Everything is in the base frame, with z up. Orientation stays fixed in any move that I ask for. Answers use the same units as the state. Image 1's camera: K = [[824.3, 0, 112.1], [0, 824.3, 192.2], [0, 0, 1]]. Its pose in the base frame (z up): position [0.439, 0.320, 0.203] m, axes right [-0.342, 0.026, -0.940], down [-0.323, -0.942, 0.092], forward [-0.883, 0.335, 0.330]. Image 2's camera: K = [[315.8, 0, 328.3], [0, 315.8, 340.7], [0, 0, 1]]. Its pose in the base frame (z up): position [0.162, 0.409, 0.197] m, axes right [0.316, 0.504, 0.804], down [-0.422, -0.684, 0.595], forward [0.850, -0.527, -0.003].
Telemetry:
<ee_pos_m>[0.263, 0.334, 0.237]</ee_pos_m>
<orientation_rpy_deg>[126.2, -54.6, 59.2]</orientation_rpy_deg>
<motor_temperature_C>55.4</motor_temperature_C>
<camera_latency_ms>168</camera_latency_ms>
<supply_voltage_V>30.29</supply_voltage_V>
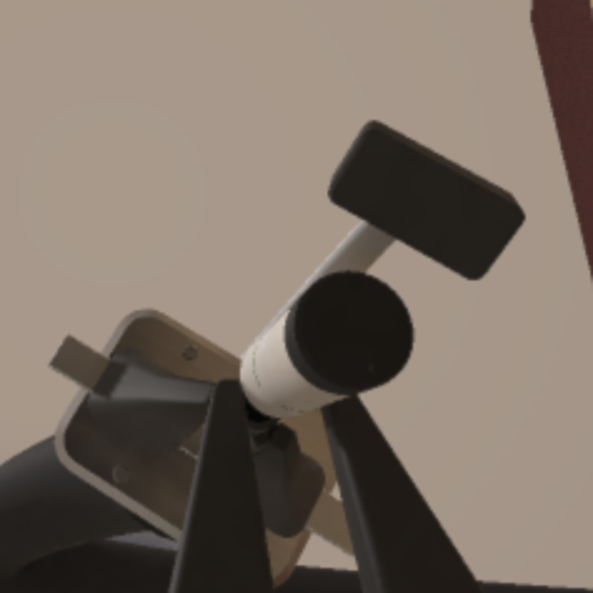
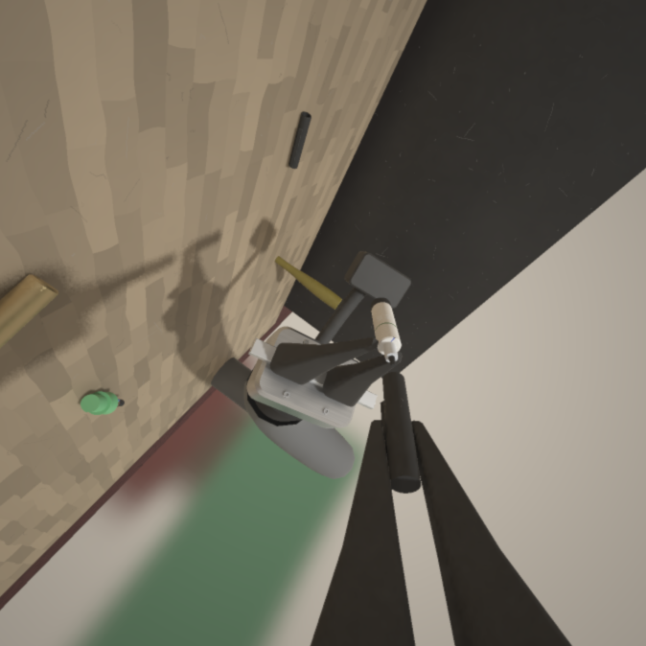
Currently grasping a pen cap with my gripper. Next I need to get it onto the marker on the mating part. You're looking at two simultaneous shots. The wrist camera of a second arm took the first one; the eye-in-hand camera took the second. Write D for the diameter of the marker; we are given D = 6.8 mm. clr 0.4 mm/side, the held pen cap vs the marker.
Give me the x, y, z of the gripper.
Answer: [0.263, 0.334, 0.237]
